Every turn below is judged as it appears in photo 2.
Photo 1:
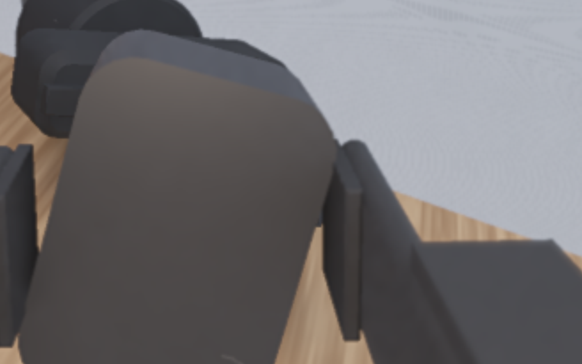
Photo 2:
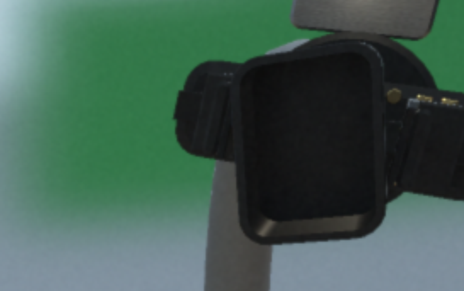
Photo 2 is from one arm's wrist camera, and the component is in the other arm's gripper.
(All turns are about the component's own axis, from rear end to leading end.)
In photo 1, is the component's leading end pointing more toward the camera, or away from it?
away

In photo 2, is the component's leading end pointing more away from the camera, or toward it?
toward

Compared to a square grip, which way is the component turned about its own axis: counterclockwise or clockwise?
counterclockwise

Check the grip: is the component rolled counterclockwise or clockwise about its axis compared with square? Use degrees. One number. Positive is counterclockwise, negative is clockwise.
+16
